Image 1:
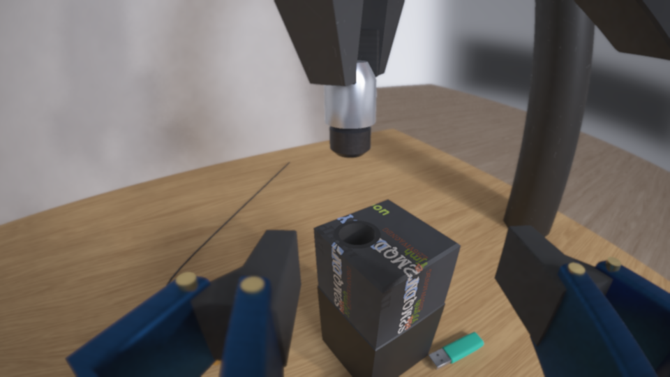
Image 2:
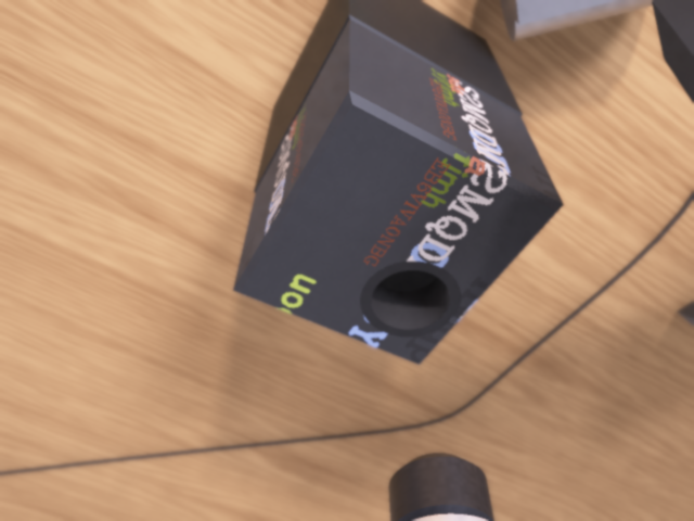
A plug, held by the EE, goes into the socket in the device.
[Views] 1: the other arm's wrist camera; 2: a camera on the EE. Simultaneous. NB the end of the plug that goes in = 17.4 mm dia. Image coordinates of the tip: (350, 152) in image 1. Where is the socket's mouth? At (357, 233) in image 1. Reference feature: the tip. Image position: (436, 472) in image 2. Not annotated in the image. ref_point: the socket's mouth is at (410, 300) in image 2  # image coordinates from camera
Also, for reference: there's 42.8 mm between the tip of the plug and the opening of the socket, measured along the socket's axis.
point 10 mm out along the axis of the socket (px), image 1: (357, 216)
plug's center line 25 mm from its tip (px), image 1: (350, 94)
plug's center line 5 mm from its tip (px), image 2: (439, 498)
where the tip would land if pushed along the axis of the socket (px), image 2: (416, 311)
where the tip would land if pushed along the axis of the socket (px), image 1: (349, 233)

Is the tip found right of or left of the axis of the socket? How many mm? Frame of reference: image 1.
left, 3.6 mm
